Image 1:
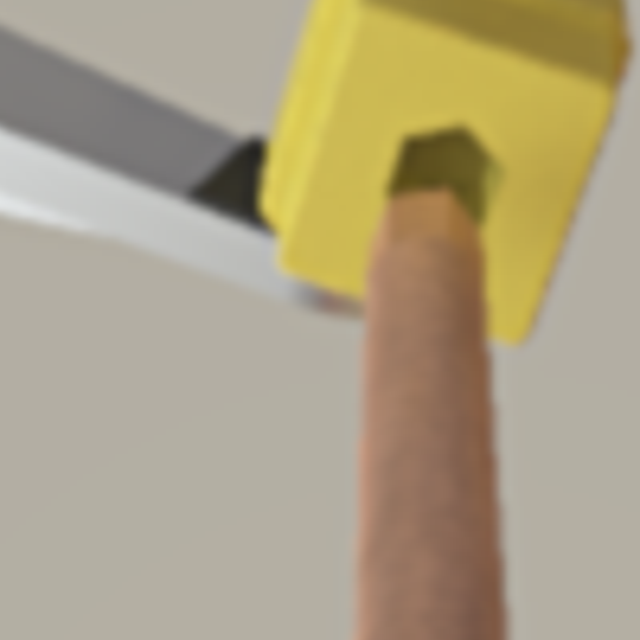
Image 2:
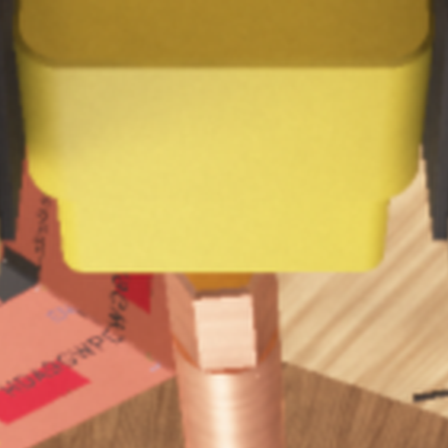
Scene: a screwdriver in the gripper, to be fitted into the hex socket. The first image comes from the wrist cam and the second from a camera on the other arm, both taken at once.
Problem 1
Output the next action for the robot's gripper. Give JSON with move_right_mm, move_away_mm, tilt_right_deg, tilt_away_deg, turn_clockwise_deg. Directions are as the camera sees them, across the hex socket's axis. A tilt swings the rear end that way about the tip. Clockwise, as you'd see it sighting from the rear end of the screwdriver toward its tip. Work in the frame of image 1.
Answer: {"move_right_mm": 1.3, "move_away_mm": 0.1, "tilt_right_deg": -1, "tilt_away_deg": 3, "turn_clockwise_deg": -4}
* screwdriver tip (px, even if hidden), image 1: (425, 241)
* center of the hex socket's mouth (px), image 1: (444, 182)
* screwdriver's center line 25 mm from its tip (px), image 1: (427, 386)
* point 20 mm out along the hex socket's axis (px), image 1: (444, 298)
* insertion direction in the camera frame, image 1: [0.00, -0.59, 0.80]
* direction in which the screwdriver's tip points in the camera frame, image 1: [-0.01, -0.56, 0.83]
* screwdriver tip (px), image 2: (218, 251)
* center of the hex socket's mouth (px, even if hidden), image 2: (223, 147)
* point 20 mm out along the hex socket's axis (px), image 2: (223, 305)
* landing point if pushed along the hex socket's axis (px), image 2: (218, 163)
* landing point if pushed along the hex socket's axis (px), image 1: (426, 181)
